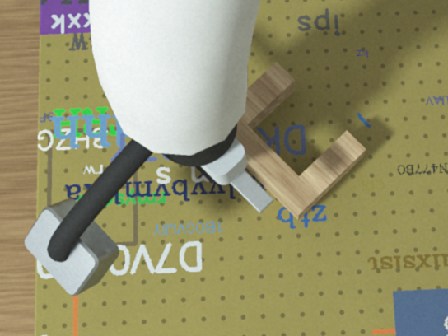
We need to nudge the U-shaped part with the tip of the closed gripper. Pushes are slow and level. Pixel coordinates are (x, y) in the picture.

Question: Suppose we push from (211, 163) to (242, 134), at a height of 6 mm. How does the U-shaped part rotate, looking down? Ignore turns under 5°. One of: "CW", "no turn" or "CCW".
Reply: CW
